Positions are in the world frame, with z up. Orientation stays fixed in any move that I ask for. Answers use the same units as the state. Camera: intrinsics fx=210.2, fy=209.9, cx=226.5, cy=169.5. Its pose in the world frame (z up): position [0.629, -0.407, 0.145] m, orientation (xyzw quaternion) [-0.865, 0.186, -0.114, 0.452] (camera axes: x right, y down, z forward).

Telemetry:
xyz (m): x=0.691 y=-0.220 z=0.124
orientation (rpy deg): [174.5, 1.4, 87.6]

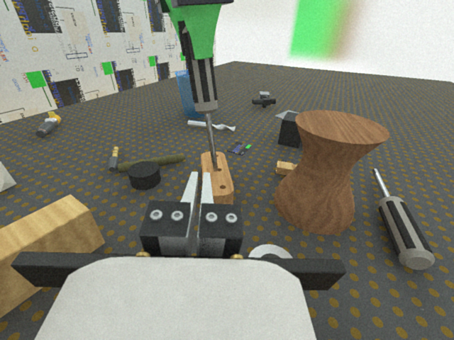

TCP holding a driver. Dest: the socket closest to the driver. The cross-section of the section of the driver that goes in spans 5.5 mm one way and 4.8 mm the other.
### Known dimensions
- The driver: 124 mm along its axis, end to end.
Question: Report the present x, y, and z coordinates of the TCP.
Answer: x=0.691 y=-0.220 z=0.124
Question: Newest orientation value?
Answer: [174.5, 1.4, 87.6]
